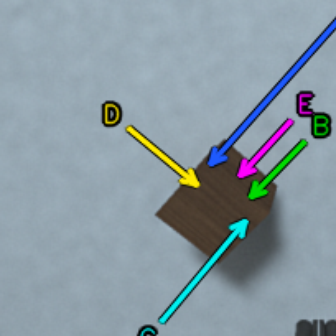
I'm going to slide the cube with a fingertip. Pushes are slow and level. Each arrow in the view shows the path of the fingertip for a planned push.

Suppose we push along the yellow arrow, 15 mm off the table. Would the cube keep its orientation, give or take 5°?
Yes
